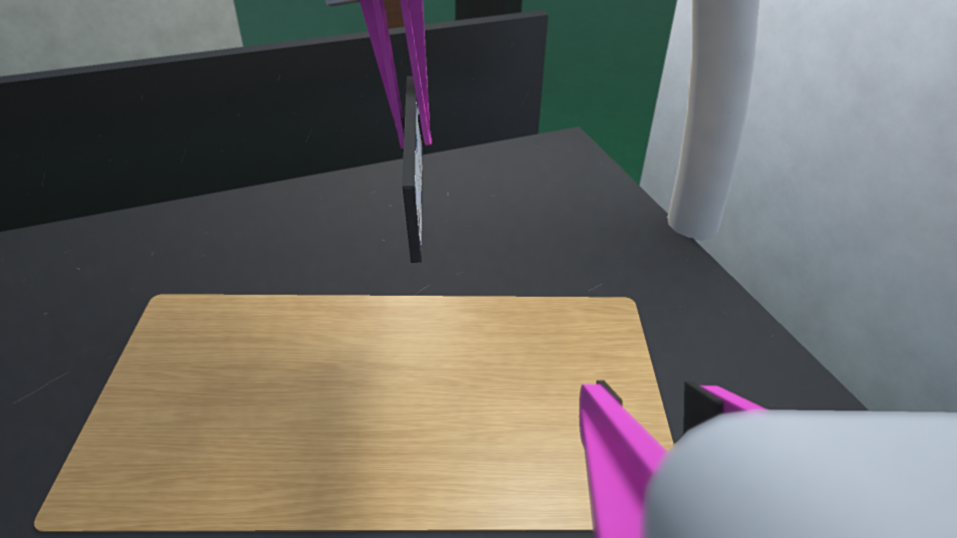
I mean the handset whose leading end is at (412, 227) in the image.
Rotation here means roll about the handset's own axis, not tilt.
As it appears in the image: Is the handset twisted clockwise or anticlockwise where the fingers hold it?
clockwise
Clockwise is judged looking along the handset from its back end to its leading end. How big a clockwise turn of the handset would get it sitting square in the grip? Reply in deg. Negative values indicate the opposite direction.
+7
